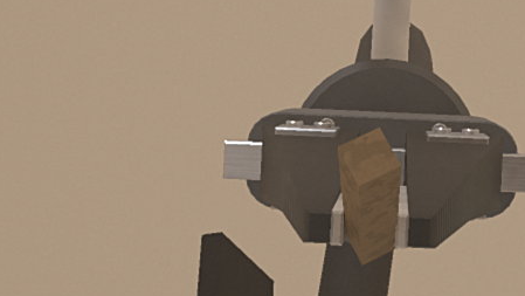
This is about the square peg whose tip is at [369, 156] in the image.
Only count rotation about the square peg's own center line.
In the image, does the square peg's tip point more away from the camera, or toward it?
Toward
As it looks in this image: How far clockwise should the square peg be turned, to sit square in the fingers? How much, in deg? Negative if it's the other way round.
30
